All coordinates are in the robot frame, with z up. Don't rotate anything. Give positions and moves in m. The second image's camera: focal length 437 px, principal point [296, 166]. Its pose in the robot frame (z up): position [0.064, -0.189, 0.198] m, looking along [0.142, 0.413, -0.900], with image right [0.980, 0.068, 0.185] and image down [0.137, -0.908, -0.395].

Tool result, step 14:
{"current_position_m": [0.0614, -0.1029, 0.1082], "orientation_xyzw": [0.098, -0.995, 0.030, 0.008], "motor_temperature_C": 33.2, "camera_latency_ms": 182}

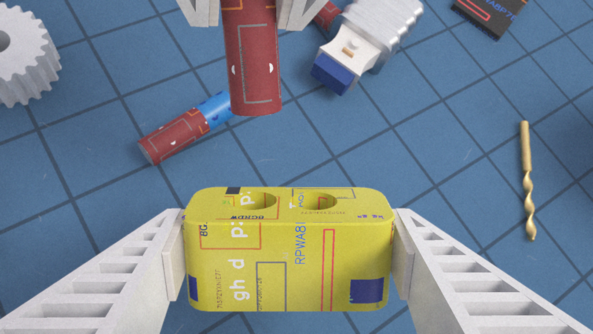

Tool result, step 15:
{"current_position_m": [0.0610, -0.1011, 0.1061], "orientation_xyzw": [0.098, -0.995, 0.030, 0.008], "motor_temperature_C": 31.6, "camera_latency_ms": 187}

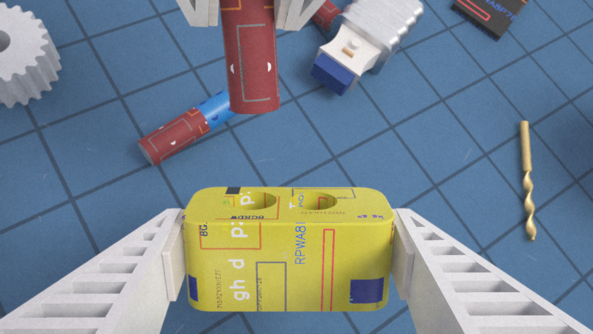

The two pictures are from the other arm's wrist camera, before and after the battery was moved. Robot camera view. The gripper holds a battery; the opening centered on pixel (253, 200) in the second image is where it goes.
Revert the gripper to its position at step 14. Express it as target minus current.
[0.0004, -0.0018, 0.0021]
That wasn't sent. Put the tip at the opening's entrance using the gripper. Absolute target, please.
[0.0649, -0.1203, 0.0827]
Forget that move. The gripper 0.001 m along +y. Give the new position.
[0.0610, -0.1001, 0.1061]
